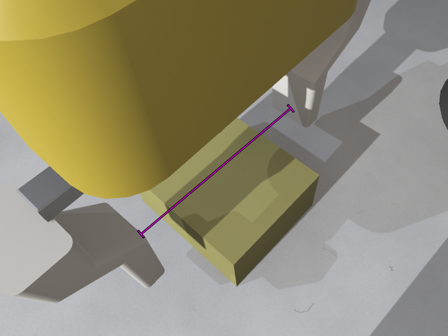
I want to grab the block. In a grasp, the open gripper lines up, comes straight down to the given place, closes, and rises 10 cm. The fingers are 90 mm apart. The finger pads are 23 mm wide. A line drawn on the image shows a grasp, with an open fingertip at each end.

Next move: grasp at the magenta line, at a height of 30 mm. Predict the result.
The fingers miss it, and close on air.
